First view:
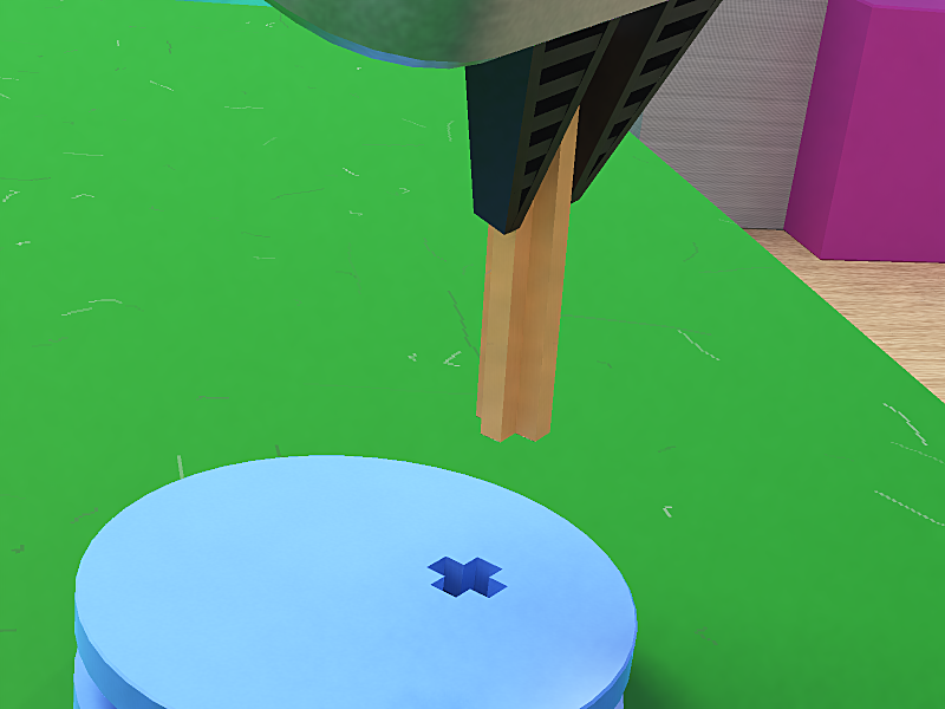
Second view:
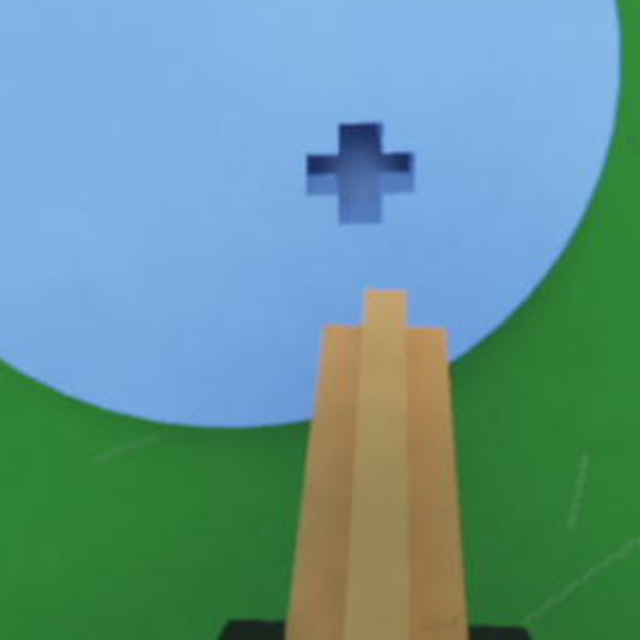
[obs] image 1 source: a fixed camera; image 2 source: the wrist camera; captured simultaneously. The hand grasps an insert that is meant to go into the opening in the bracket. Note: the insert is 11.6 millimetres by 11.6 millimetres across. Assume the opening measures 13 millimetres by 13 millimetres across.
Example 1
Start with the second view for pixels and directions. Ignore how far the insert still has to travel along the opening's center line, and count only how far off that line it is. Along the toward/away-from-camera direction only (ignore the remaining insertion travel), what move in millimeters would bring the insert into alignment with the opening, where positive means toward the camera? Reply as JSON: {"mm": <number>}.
{"mm": 4.7}

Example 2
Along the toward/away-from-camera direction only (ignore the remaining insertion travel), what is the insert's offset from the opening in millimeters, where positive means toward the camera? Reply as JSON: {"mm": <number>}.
{"mm": -4.7}

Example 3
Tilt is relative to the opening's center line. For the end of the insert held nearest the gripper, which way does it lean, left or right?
left

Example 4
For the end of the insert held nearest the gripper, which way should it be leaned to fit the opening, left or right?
right

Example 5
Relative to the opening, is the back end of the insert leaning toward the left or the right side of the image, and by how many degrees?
Toward the left side, 5.7 degrees
